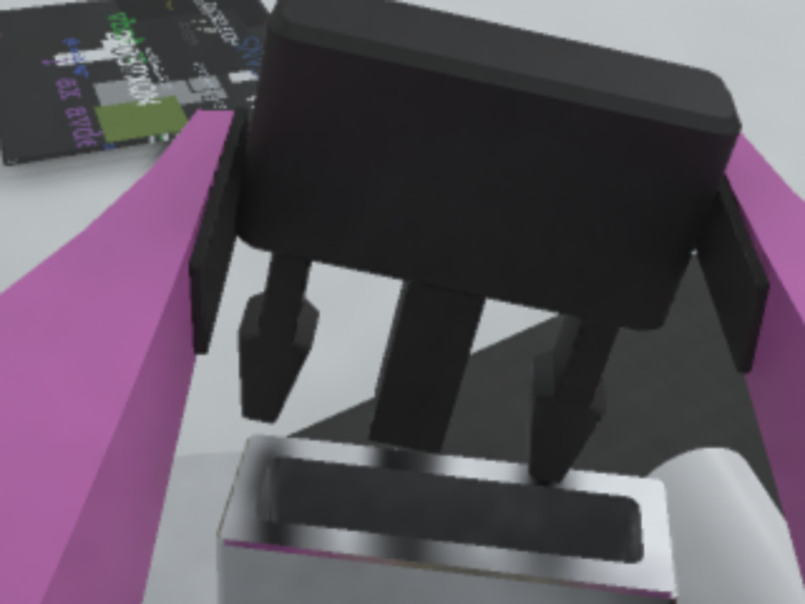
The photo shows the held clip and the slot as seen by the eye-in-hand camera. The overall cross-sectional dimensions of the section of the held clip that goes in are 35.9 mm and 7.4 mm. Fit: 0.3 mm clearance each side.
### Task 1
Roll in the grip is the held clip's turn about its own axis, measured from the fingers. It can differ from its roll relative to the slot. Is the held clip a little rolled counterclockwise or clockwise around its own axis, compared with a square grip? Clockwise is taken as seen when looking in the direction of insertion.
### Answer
Clockwise
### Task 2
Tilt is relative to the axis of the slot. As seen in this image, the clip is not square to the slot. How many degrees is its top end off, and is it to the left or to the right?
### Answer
9 degrees, to the right
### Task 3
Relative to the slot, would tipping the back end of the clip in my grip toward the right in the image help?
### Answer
No
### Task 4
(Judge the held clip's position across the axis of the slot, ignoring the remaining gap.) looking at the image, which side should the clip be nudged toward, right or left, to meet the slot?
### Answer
right
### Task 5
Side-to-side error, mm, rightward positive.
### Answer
-5 mm
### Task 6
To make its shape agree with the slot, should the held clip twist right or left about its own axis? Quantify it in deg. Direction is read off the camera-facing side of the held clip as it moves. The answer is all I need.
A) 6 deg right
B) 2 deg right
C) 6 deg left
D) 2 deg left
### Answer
D
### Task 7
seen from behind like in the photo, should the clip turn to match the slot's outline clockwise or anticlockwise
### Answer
clockwise
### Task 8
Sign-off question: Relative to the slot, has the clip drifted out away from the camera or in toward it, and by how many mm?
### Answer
Out away from the camera, 8 mm
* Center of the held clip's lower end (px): (405, 423)
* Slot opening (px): (450, 508)
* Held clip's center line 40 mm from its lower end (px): (500, 82)
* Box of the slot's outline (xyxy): [252, 455, 645, 565]
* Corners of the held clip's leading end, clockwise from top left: (254, 365), (560, 428), (563, 484), (239, 417)
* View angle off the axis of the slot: 42 deg
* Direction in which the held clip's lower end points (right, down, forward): [-0.21, 0.87, 0.45]
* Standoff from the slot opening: 3 mm
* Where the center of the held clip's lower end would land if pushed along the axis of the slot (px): (404, 443)
